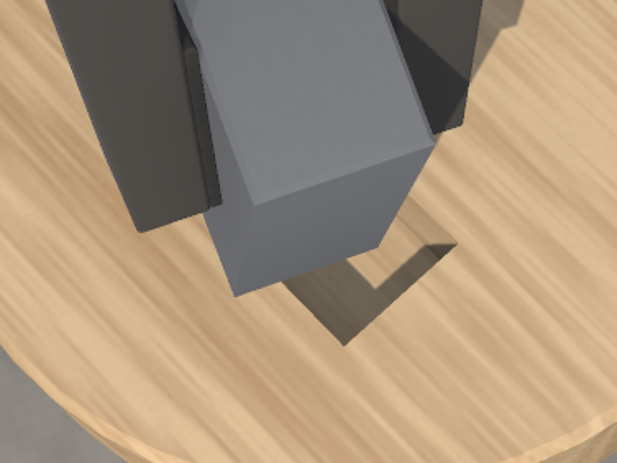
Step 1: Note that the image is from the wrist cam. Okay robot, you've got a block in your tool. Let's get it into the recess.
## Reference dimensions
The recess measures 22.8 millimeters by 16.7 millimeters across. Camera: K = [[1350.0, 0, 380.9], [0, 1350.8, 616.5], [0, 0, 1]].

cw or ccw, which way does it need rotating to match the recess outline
ccw
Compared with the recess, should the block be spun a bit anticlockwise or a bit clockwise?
anticlockwise
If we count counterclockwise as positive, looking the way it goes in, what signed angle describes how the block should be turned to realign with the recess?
21°
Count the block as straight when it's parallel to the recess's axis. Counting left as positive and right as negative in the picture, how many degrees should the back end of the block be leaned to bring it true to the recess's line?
11°
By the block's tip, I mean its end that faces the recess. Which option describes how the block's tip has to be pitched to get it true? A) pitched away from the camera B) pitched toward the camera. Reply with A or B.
B
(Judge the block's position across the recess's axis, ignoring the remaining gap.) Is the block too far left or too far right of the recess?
left
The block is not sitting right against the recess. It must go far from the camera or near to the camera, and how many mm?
Near to the camera, by 2.4 mm.
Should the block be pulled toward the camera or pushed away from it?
pulled
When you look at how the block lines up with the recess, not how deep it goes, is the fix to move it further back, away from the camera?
No
